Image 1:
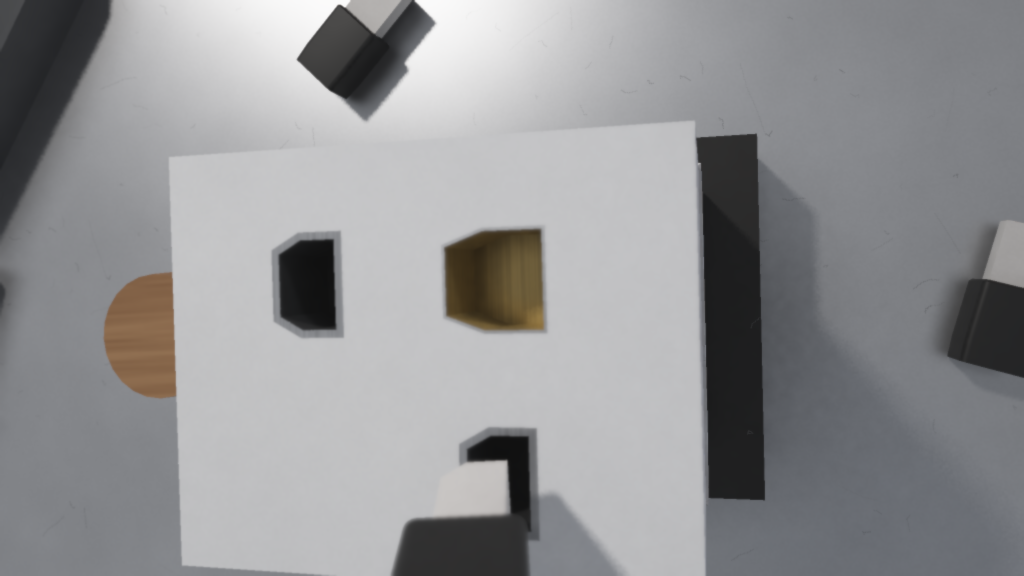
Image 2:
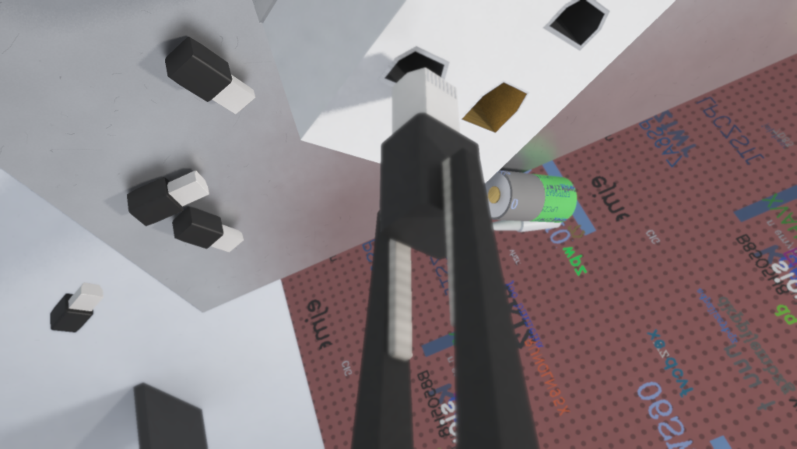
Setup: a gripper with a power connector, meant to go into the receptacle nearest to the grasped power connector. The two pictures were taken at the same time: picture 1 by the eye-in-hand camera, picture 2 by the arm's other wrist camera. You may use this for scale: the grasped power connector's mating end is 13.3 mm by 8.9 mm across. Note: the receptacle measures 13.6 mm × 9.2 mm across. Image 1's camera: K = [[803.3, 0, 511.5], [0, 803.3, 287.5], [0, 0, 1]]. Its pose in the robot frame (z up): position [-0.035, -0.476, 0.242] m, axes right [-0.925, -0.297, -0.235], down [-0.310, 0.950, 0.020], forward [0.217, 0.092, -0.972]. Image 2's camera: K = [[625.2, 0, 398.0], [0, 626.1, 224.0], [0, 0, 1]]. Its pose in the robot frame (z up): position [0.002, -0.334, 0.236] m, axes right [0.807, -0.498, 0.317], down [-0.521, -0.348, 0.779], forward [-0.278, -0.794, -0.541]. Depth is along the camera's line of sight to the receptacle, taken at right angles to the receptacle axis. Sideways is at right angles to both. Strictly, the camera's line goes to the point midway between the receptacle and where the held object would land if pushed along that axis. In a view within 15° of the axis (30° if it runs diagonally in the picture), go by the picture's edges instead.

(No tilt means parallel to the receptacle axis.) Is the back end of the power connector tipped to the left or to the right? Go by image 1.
right
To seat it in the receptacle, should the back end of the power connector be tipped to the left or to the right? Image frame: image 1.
left
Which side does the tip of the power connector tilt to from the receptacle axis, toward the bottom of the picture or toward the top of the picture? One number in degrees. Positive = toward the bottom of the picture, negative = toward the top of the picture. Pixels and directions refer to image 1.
-13
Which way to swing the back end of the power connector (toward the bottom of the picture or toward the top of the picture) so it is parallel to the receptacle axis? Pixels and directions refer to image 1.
up
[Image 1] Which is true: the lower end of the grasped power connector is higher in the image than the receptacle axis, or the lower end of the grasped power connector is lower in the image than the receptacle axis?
lower
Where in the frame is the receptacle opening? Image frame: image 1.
(498, 482)
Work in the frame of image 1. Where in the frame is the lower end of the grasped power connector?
(476, 506)
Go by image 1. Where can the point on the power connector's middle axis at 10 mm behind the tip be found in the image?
(472, 548)
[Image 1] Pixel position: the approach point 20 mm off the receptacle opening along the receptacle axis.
(456, 526)
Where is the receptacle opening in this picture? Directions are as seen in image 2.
(417, 72)
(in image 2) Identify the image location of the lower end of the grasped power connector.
(427, 88)
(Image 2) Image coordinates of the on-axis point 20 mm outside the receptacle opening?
(449, 133)
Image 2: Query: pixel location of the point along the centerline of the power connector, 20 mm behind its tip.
(430, 158)
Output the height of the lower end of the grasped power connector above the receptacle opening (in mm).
7 mm
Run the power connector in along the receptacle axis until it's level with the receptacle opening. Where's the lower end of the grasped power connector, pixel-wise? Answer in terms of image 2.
(416, 67)
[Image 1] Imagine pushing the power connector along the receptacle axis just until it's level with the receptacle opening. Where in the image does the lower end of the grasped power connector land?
(491, 491)
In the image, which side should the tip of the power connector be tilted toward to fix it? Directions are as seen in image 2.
Left
